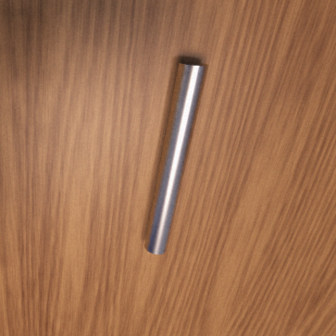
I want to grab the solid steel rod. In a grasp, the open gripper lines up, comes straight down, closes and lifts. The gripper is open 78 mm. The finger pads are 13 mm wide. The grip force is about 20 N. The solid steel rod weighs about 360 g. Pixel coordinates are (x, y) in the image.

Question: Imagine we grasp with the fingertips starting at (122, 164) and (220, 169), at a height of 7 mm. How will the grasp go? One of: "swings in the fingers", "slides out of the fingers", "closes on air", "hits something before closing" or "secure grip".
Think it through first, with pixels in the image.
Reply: Way in: clear.
The fingers overlap it by 13 mm from their tips.
Width at the pads: 18 mm
Once gripped, the pads press on it head-on.
Weight: about 360 g
Center of mass: (172, 168), 1 mm horizontally from the middle of where it's gripped
The pads can hold that.
Answer: secure grip
